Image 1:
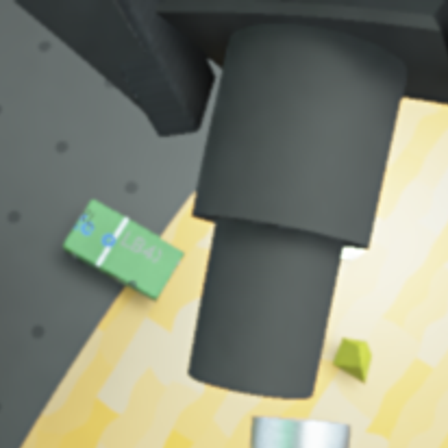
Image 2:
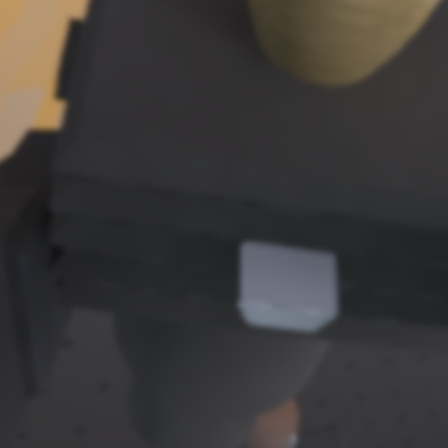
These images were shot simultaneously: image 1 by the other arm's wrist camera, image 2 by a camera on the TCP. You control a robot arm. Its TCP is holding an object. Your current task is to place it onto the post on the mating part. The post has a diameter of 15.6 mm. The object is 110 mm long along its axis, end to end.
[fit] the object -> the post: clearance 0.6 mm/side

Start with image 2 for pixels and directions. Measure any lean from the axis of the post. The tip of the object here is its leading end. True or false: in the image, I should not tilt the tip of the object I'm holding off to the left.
True
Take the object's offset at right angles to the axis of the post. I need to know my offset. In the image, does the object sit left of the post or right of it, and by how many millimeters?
Left of it, 8.7 mm
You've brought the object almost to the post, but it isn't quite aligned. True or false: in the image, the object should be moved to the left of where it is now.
False
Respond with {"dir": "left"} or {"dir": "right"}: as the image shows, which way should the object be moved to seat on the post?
{"dir": "right"}
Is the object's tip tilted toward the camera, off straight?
No.
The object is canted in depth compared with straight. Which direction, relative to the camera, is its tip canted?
Away from the camera
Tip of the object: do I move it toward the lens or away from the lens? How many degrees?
Toward the lens, 7°
